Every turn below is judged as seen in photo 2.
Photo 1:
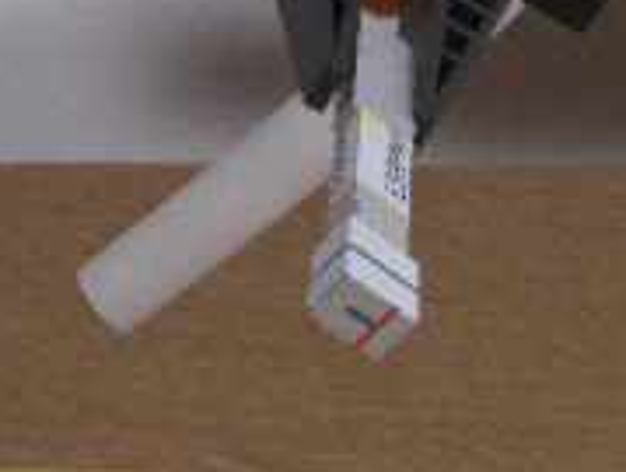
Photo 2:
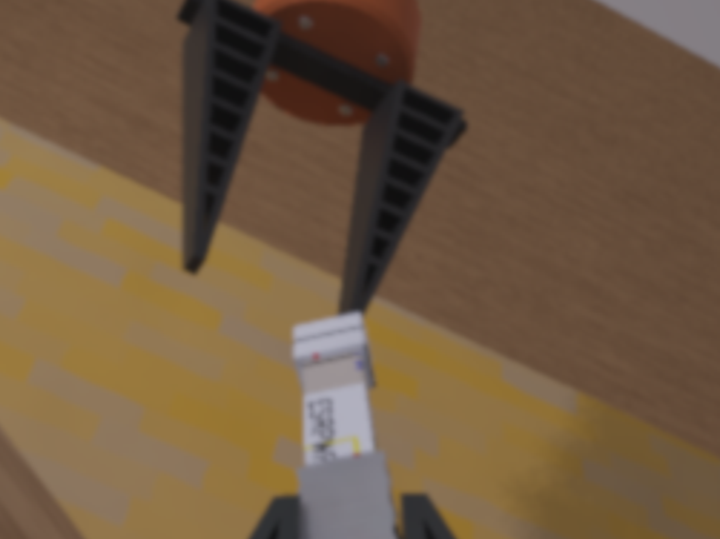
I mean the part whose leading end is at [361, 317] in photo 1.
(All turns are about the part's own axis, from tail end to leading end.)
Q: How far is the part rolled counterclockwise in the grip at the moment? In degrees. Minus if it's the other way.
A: 11.2
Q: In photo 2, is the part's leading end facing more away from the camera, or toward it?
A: away
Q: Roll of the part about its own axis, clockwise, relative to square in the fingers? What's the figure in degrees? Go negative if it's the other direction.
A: -11.2
